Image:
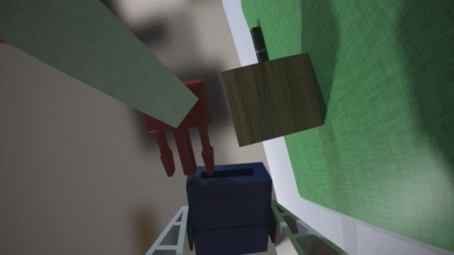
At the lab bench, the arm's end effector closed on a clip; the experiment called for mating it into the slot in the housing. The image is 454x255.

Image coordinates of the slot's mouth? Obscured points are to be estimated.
(227, 173)
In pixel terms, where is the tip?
(191, 171)
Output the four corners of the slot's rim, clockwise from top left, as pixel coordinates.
(200, 171), (252, 168), (255, 175), (200, 179)
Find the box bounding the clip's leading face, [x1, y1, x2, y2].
[167, 166, 214, 177]
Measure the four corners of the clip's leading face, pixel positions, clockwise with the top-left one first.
(171, 169), (214, 166), (213, 174), (167, 177)
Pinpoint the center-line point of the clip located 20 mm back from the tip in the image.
(181, 133)
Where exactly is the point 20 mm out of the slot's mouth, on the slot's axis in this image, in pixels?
(226, 134)
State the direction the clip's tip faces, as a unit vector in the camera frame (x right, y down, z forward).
[0.14, 0.91, 0.38]
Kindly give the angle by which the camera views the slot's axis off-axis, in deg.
63 degrees
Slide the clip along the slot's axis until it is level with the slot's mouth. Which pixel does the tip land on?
(191, 176)
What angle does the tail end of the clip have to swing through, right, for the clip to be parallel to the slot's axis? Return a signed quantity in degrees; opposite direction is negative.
7
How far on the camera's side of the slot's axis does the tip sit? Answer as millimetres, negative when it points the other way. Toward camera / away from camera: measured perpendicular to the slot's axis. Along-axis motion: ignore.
0.7
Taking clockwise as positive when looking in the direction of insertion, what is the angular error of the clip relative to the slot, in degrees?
10°
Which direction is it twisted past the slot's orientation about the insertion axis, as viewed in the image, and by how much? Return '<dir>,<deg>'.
clockwise,10
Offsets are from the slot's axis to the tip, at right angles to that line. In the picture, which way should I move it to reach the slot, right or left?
right
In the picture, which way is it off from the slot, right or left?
left
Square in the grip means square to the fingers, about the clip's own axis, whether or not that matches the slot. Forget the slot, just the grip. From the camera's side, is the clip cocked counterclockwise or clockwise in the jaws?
clockwise
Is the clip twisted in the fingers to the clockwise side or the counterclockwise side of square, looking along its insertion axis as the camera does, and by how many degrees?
the clockwise side, 22 degrees
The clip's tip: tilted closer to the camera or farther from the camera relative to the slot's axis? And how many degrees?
Farther, 6 degrees
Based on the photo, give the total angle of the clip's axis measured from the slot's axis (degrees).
9 degrees
